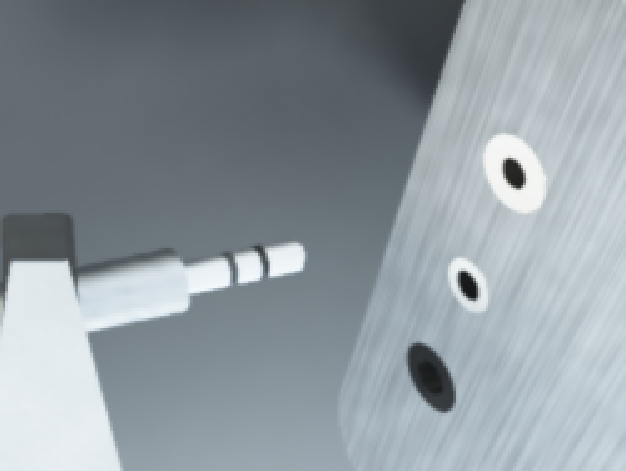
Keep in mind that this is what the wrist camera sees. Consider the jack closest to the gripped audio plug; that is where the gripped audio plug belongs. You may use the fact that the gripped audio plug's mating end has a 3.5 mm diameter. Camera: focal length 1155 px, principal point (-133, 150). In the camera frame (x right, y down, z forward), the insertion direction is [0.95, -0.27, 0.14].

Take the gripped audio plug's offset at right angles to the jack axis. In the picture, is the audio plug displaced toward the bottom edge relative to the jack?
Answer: Yes
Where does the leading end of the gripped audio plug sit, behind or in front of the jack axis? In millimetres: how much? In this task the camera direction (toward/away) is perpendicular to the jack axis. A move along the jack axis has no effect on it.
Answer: 1.5 mm behind
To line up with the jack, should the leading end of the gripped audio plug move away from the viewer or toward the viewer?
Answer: toward
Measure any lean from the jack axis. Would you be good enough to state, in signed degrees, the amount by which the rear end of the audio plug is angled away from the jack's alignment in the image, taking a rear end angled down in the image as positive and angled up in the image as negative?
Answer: -5.3°
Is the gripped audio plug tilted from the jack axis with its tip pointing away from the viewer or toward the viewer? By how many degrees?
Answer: 0.1° toward
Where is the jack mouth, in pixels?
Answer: (514, 173)
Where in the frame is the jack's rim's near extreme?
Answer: (524, 169)
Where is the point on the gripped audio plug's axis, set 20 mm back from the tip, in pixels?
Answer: (121, 290)
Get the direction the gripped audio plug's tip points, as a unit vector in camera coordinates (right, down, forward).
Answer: [0.98, -0.18, 0.12]
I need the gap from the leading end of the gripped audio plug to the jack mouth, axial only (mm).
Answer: 25.7
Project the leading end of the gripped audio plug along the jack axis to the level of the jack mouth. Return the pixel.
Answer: (509, 186)
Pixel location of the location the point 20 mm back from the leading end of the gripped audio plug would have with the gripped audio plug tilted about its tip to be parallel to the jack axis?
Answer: (126, 307)
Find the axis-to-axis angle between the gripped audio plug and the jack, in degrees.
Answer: 5.3
